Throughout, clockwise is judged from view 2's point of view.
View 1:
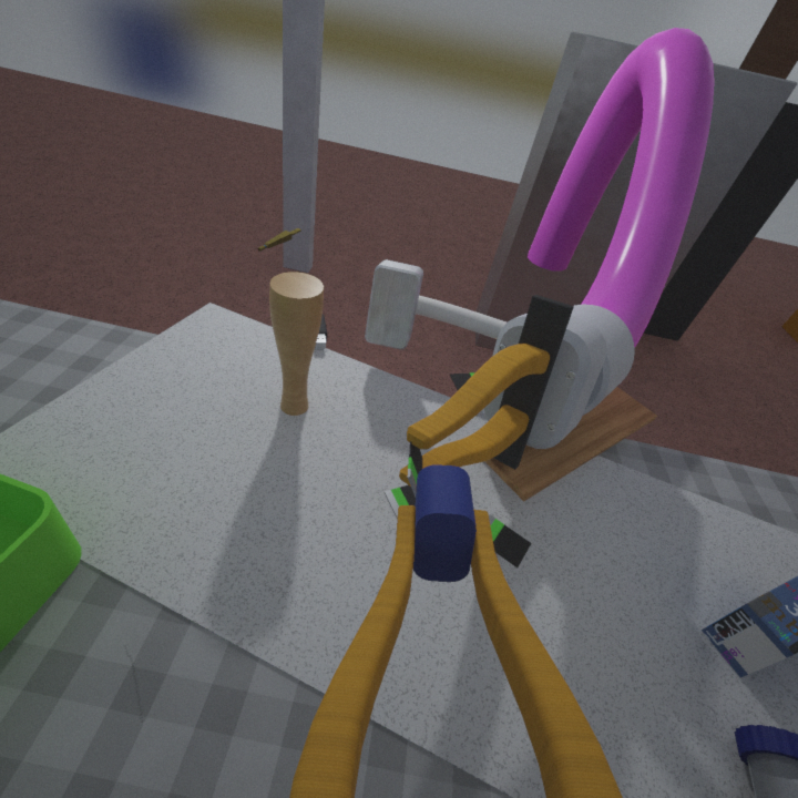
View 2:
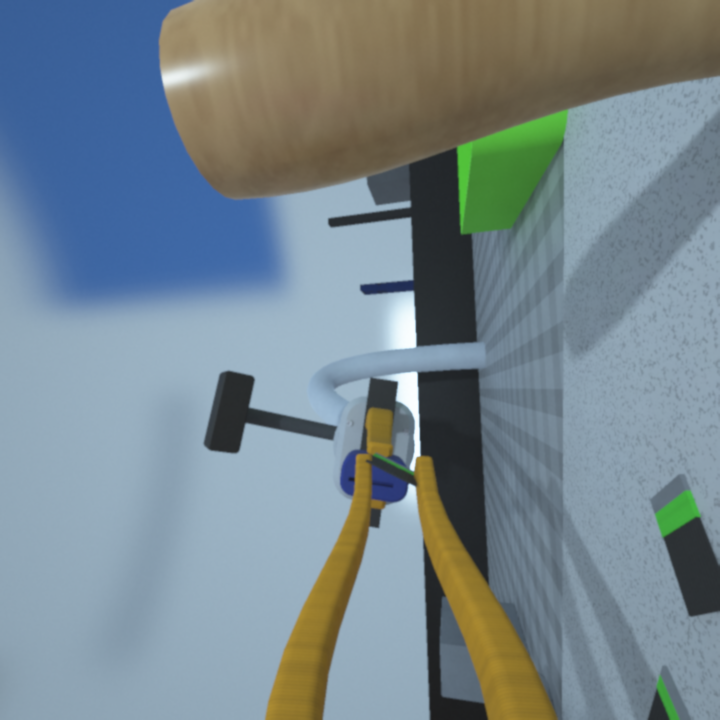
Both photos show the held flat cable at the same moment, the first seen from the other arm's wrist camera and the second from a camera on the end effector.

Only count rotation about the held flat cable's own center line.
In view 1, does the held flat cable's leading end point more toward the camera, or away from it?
Toward

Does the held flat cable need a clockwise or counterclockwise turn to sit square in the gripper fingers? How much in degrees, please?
22.9 degrees counterclockwise

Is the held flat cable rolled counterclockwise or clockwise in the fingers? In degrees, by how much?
22.9 degrees clockwise
